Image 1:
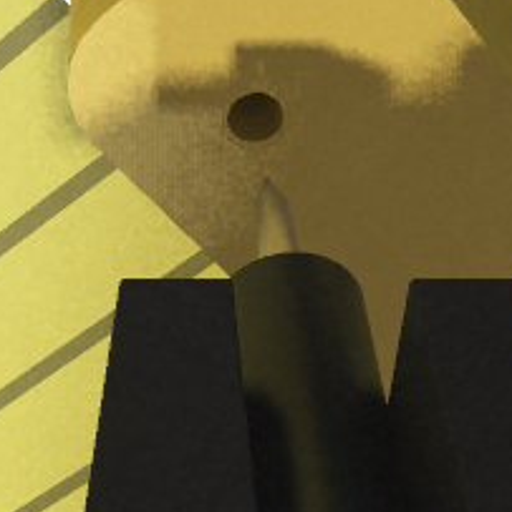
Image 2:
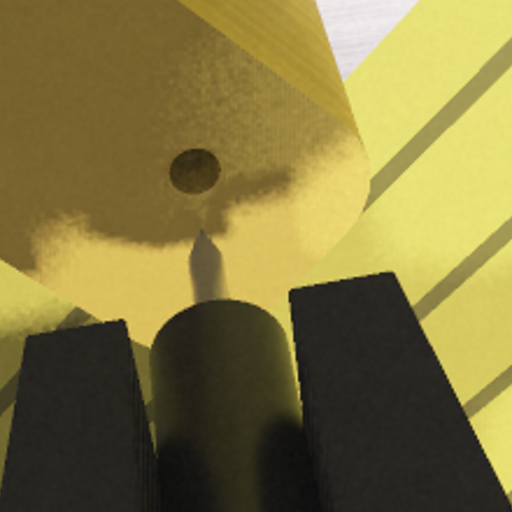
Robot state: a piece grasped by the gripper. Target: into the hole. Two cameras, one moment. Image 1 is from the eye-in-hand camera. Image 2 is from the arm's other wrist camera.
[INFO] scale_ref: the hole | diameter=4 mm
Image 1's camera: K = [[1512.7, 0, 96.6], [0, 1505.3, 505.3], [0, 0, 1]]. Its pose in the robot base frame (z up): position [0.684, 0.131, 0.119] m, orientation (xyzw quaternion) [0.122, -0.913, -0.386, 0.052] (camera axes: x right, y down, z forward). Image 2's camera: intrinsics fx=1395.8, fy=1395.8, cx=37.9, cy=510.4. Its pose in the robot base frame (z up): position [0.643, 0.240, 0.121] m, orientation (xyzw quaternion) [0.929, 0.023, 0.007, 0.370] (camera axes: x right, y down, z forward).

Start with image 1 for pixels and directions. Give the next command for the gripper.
It's lined up and straight, so push it straight in.
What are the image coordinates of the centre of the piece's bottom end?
(266, 179)
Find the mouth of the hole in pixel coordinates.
(255, 120)
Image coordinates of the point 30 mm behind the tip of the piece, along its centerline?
(314, 485)
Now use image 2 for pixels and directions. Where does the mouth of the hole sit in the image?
(195, 174)
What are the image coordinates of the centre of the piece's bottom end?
(201, 231)
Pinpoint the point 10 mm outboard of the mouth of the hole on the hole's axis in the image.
(205, 244)
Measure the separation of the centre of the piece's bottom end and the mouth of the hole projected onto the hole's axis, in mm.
7.8 mm
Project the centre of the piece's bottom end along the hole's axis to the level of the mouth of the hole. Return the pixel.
(193, 177)
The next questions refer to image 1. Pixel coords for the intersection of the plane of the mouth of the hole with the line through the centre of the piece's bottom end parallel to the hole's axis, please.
(258, 118)
